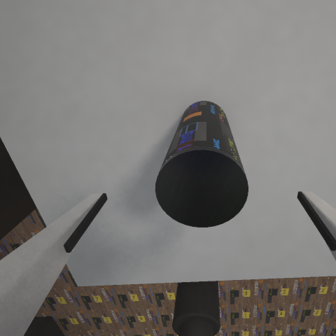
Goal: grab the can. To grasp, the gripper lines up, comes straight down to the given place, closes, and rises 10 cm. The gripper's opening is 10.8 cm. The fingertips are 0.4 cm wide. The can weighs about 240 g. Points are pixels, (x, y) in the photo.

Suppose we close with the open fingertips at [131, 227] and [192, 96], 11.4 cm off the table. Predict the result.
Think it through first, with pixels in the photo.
Way in: clear.
The fingers overlap it by 2.0 cm from their tips.
They only catch its edge, so the first finger pushes it aside.
Answer: A finger catches its edge, and pushes it aside.
